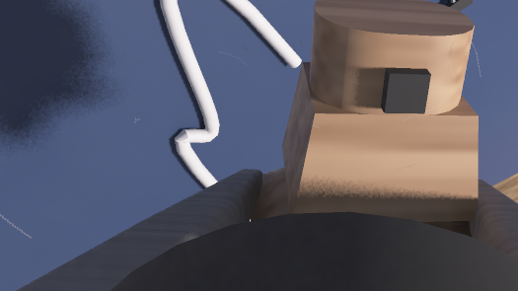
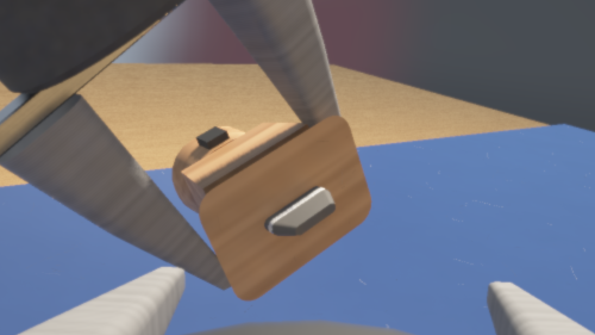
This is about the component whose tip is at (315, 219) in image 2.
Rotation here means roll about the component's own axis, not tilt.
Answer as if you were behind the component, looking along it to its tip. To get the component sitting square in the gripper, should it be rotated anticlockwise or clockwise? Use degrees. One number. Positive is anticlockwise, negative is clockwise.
-12.3
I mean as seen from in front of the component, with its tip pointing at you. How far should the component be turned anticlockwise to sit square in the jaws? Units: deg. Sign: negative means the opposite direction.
12.3
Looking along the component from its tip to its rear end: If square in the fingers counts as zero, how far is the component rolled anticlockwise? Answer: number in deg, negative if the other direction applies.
-12.3
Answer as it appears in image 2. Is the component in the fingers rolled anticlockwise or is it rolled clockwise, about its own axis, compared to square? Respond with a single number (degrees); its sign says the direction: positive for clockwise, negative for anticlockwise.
12.3
